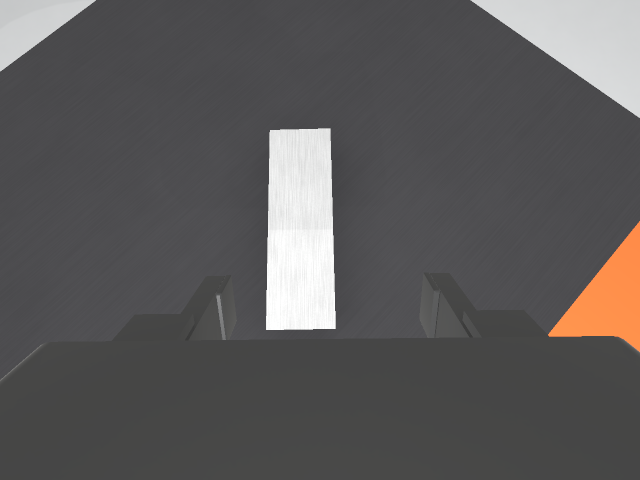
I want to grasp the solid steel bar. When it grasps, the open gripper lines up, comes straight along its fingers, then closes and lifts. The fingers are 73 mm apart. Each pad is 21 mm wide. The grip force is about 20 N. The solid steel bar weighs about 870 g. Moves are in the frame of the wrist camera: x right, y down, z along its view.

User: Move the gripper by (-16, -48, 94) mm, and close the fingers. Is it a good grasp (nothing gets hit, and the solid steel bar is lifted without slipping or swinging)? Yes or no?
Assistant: Yes

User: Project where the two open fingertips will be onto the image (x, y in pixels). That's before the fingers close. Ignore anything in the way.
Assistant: (244, 201) and (355, 199)

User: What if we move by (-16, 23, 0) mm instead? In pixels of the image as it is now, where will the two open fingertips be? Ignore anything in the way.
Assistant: (193, 356) and (379, 354)

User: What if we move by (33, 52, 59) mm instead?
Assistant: (317, 374) and (449, 373)

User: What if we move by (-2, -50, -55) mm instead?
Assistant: (170, 126) and (477, 120)

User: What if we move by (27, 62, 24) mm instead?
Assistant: (305, 423) and (465, 422)
